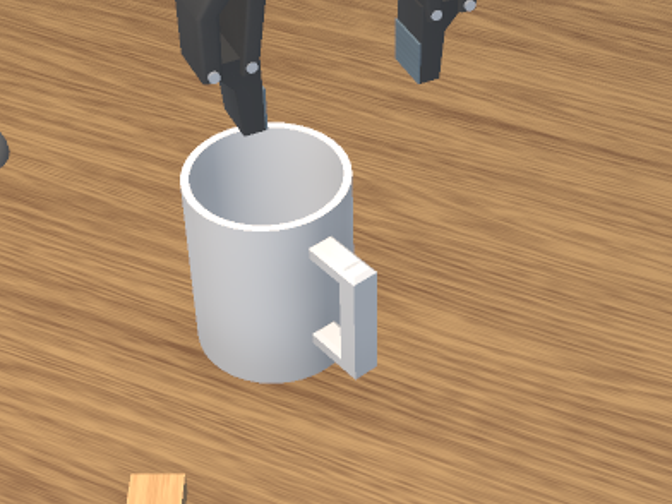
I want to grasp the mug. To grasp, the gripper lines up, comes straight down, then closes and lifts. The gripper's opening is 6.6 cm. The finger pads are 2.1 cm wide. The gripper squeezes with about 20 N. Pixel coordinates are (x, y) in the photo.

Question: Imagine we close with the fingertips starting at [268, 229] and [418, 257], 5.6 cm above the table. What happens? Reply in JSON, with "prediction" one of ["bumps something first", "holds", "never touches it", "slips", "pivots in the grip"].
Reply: {"prediction": "holds"}
